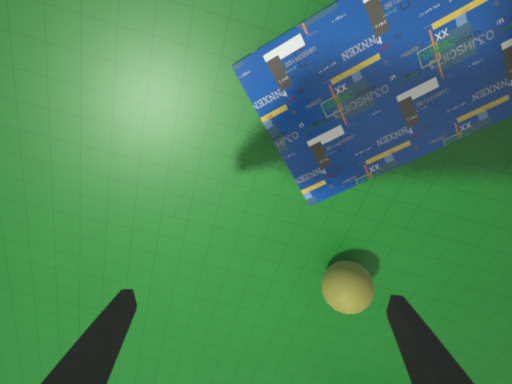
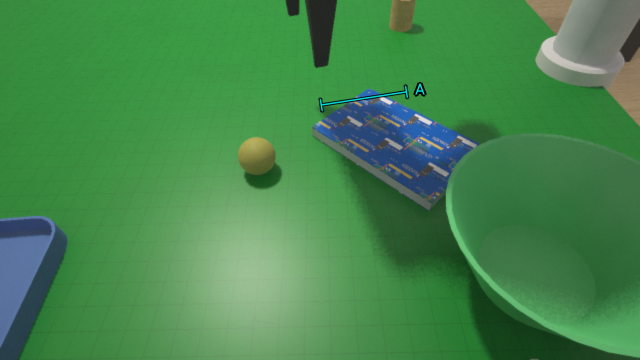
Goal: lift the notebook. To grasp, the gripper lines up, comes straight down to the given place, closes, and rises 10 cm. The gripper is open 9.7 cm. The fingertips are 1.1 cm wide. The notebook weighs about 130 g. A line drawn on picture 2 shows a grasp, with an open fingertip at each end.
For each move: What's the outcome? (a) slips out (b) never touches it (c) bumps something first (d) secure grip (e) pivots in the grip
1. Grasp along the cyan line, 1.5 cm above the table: b
